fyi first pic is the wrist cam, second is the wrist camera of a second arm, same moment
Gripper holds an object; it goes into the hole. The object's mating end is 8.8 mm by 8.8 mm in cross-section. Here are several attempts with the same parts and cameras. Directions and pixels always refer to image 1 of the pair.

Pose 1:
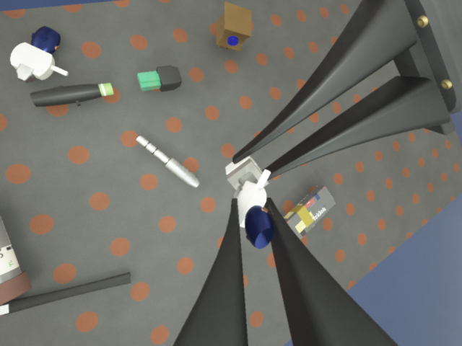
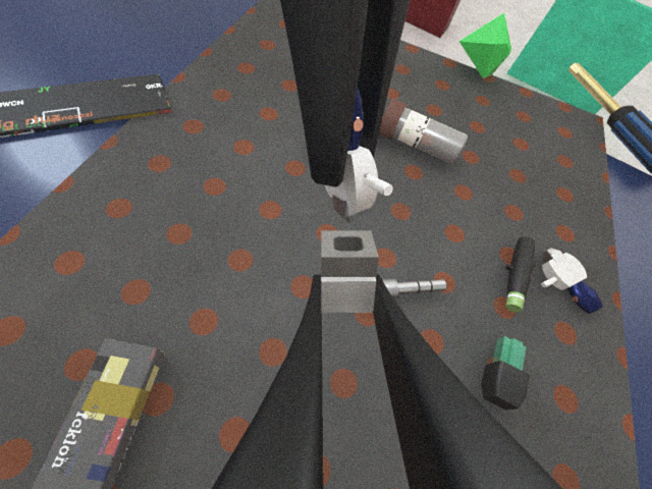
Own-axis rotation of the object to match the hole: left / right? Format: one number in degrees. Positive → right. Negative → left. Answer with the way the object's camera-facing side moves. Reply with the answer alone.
28
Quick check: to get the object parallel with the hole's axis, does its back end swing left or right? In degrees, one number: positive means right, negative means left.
-5
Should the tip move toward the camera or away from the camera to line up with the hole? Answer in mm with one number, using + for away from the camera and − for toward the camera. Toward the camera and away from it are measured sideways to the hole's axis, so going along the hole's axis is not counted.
-1.0
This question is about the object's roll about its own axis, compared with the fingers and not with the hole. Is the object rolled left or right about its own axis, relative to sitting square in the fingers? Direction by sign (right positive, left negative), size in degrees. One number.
26

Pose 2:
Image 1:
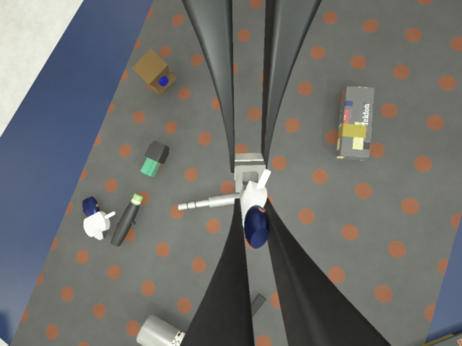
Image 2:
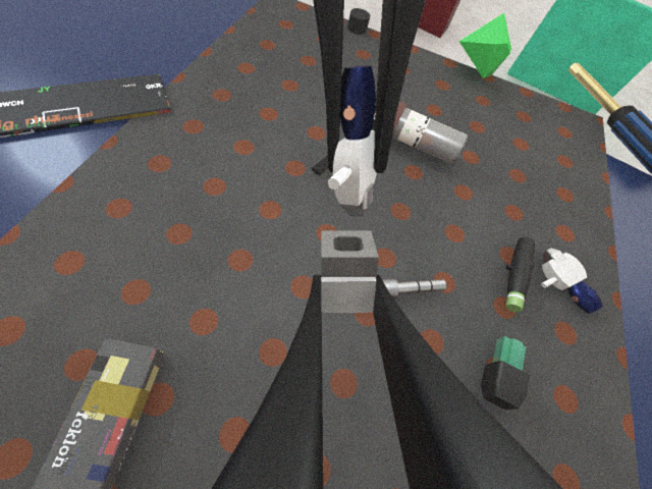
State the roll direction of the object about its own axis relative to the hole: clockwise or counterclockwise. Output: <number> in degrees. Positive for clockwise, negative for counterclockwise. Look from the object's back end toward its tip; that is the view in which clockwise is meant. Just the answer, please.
22
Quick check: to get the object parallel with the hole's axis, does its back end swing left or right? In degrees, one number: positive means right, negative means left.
-3
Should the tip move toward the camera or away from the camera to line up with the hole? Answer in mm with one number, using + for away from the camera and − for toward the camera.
-2.0
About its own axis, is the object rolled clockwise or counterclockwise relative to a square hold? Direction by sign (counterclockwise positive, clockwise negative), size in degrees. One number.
-22

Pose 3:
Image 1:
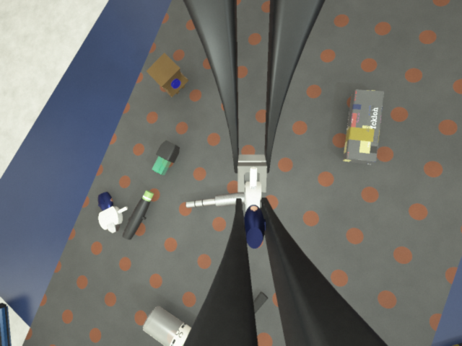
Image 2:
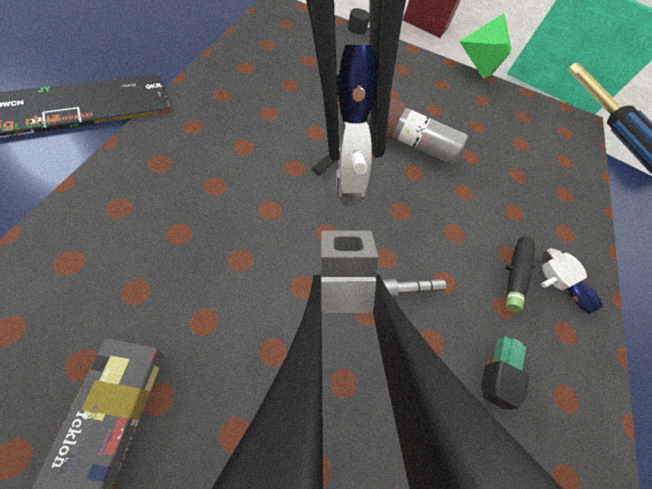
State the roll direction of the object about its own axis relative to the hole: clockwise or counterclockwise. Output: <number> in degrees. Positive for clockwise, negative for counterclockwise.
0
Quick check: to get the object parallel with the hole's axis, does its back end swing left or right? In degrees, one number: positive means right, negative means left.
0
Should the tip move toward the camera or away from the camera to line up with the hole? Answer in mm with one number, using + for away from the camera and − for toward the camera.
-0.1
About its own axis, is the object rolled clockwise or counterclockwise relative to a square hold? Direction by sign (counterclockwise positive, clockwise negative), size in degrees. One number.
0

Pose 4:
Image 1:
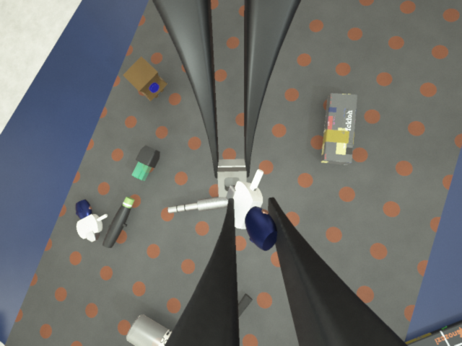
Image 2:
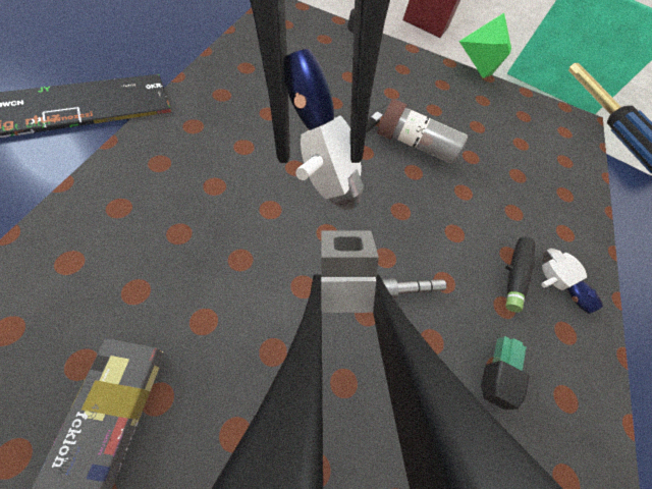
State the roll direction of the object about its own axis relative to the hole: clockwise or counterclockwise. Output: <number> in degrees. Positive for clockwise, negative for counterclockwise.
21
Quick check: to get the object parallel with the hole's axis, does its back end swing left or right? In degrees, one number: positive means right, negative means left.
-21
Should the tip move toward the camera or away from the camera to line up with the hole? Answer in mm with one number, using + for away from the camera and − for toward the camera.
4.7
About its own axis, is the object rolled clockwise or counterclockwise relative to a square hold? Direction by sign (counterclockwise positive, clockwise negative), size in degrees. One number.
-23

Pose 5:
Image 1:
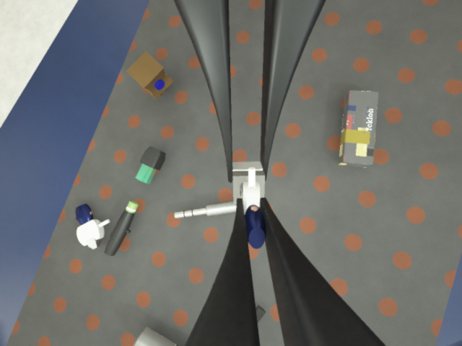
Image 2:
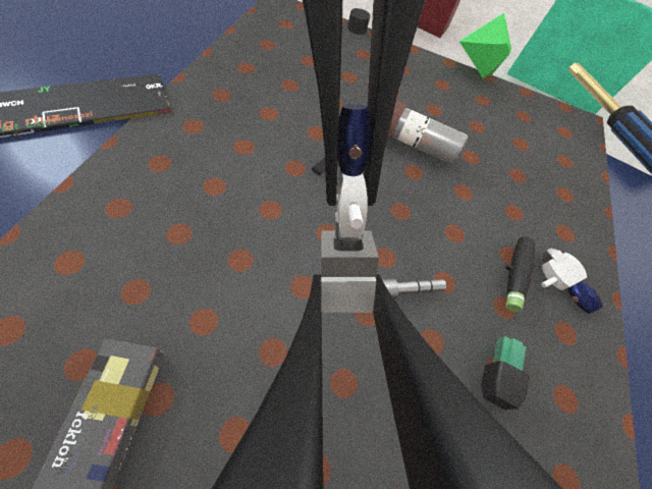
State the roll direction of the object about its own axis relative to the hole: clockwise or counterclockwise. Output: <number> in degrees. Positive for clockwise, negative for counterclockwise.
0
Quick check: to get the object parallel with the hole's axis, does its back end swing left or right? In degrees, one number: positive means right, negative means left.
0
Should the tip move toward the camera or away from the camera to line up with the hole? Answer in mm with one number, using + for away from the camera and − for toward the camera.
0.0
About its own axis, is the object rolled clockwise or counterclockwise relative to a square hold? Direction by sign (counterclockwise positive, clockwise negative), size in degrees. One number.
0
